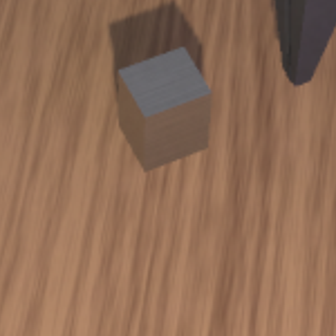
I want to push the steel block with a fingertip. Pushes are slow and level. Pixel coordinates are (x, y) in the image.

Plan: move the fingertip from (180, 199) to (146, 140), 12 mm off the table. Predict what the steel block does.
It slides, and turns clockwise by about 20° (seen from above).
